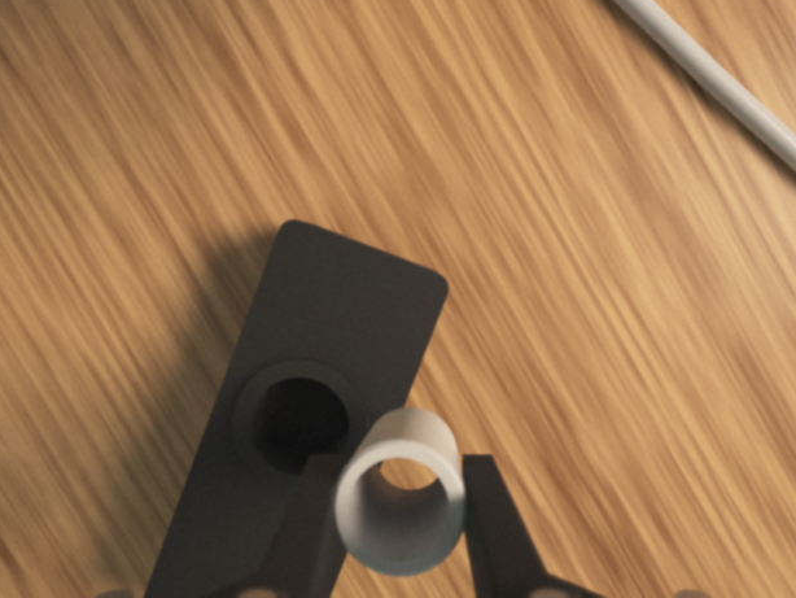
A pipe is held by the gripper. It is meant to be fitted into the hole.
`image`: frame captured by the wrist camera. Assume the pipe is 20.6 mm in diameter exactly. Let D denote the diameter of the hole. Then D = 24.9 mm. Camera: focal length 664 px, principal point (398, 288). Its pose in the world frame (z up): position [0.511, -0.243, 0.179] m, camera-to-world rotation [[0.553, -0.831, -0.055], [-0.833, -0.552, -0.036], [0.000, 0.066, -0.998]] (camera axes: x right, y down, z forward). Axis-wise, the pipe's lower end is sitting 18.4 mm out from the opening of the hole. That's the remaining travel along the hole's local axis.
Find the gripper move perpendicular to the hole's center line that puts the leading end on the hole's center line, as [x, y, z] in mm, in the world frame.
[-14.3, 23.5, 0.0]

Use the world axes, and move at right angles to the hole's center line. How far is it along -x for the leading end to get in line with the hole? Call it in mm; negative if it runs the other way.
14.3

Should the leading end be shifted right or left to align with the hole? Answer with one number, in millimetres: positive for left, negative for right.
27.0

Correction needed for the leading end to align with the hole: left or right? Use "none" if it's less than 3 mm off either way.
left

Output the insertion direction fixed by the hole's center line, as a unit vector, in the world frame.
[0.00, 0.00, -1.00]

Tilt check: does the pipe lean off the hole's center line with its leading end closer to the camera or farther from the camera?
farther

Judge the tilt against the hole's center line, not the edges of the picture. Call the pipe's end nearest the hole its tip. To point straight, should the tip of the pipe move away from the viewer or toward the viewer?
toward

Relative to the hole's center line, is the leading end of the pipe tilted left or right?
right

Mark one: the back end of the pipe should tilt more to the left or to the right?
right
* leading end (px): (410, 453)
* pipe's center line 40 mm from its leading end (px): (401, 497)
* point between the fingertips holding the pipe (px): (401, 487)
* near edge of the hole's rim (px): (310, 378)
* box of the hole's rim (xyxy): [249, 377, 349, 475]
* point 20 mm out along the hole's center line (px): (285, 451)
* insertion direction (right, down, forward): [0.00, -0.07, 1.00]
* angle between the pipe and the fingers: 14.0°
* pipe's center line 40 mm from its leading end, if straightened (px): (415, 531)
